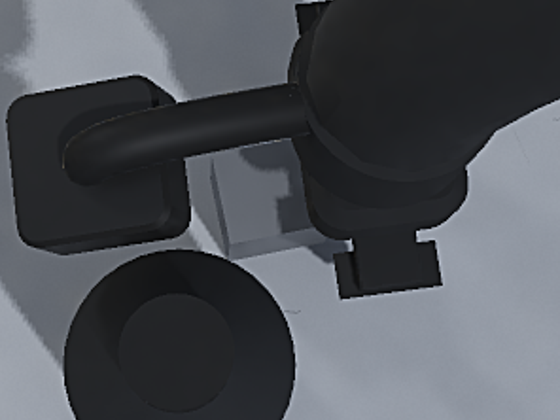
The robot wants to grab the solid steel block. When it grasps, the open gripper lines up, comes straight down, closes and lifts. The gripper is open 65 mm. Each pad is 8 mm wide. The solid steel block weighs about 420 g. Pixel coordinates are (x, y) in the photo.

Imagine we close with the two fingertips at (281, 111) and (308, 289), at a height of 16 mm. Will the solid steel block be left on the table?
No.
